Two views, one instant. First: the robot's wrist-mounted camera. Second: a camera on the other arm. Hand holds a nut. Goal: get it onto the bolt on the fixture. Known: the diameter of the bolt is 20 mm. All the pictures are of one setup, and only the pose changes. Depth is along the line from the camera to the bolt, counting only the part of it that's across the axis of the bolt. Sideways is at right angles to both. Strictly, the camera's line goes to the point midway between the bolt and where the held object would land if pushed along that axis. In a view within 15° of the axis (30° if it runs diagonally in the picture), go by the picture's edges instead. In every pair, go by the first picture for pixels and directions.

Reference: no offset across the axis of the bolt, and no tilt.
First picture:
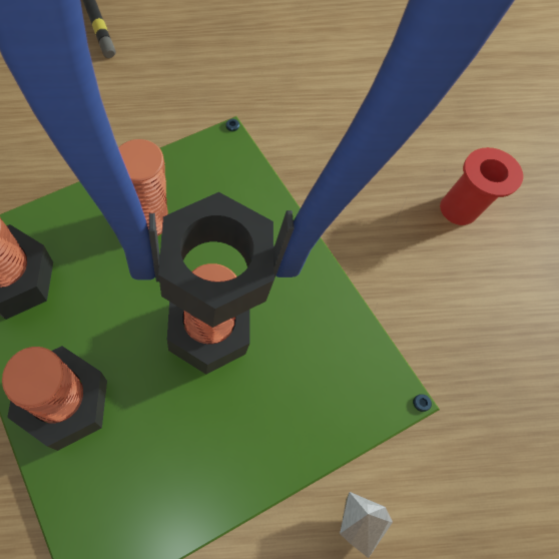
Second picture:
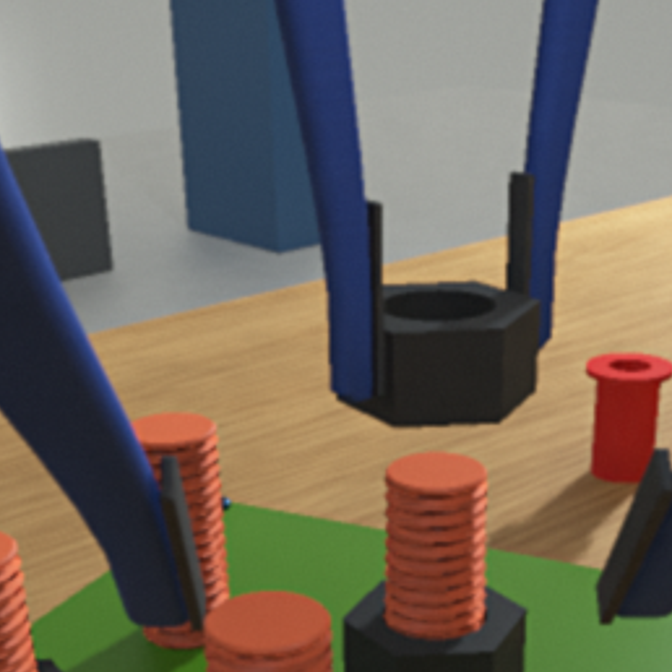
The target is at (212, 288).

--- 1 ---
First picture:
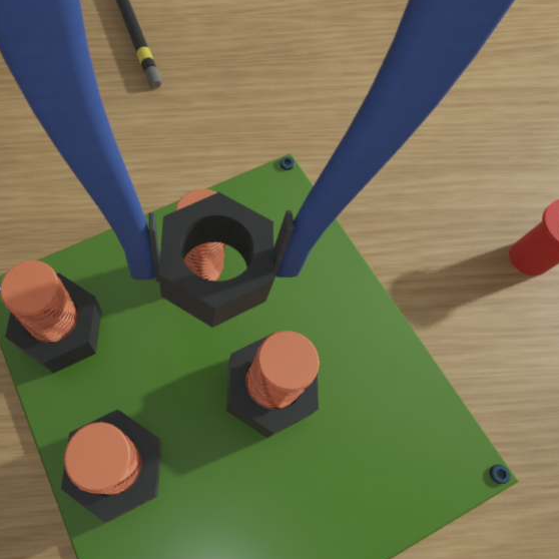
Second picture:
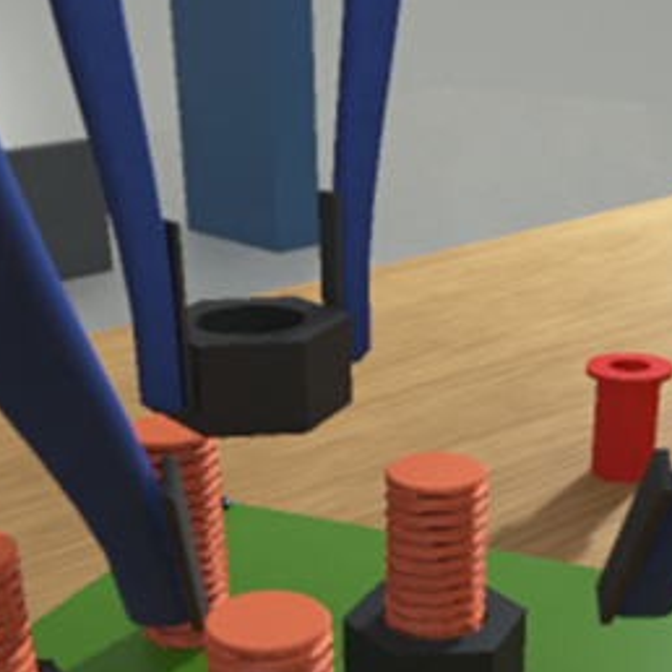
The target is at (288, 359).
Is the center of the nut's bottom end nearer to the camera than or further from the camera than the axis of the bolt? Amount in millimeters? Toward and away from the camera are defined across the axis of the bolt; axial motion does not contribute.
Further, 16 mm
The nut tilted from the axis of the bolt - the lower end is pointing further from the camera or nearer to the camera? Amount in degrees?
Nearer, 1°
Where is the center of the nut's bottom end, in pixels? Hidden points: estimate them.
(214, 271)

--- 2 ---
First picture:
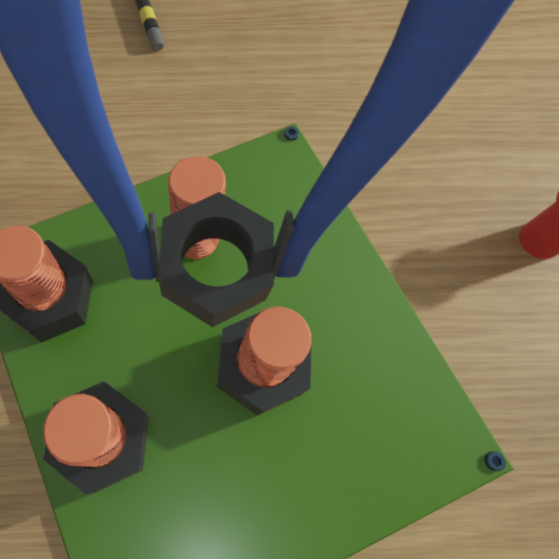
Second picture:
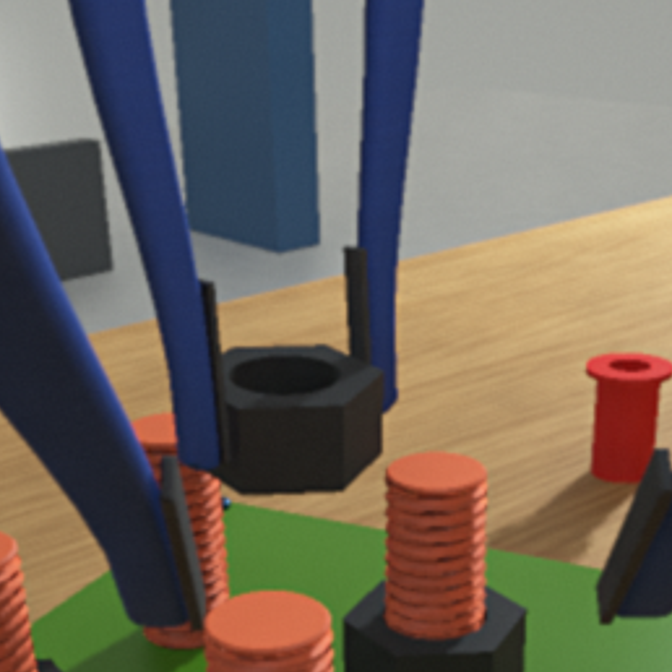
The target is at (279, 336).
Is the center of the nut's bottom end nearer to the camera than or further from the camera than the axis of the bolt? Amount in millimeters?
Further, 14 mm
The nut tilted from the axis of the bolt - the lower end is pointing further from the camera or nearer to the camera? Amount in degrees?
Further, 3°
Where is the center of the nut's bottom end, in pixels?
(214, 269)
